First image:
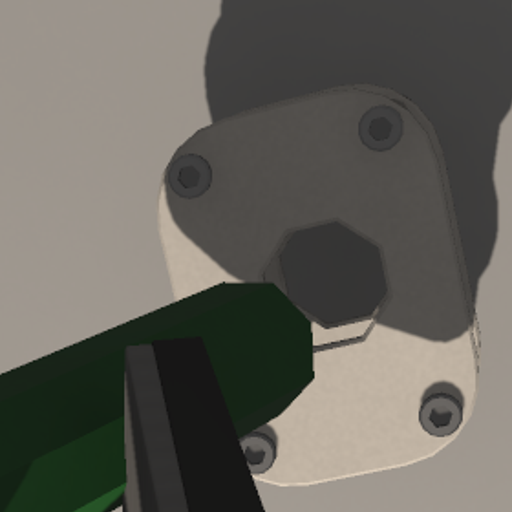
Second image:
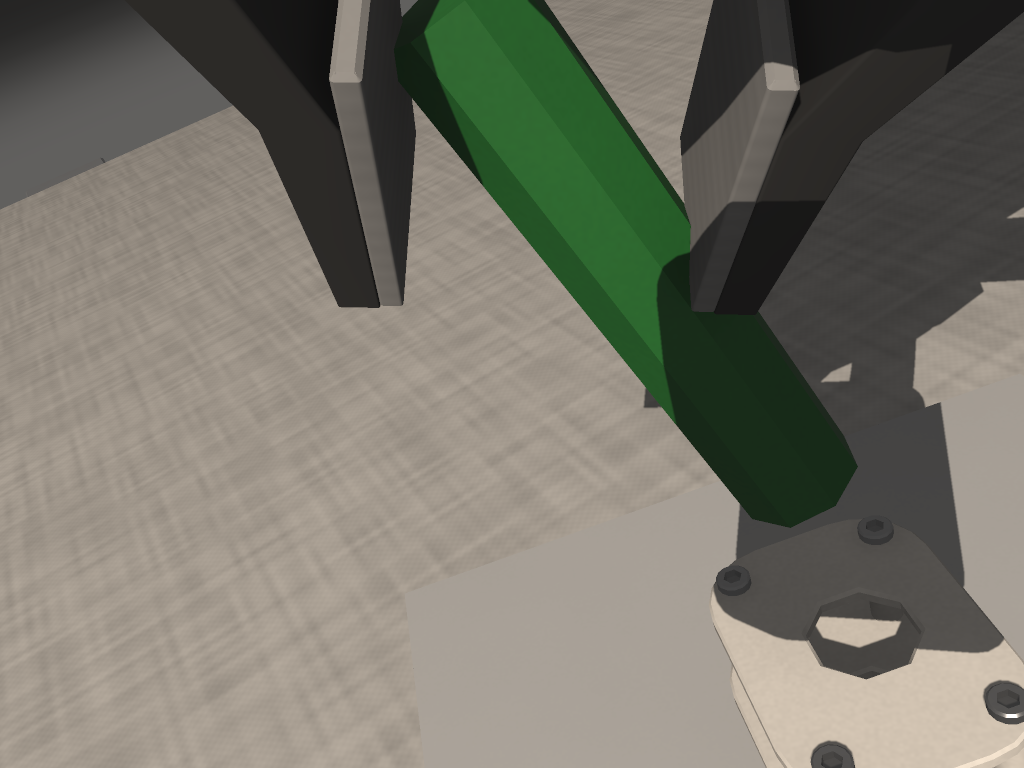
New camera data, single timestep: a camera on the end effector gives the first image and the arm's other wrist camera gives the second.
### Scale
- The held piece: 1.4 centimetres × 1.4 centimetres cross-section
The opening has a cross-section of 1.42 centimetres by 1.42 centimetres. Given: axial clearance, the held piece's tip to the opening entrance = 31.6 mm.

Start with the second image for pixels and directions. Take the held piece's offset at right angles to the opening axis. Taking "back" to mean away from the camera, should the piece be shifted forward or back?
back
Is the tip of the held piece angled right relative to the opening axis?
yes
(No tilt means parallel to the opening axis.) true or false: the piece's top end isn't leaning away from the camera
true
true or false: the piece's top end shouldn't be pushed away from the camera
false
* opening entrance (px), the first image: (324, 285)
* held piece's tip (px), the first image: (251, 348)
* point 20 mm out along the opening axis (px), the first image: (308, 311)
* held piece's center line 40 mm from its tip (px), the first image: (48, 448)
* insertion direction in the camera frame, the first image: [0.22, -0.30, 0.93]
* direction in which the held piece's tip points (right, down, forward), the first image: [0.52, -0.32, 0.79]
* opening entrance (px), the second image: (862, 631)
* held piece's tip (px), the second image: (798, 477)
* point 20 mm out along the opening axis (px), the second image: (845, 527)
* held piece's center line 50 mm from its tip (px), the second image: (567, 167)
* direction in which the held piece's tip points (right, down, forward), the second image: [0.59, 0.65, 0.48]
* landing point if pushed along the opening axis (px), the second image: (831, 648)
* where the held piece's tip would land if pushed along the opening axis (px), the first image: (285, 303)
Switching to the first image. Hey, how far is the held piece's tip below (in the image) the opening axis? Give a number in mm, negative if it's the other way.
2.3
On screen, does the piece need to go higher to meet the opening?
Yes
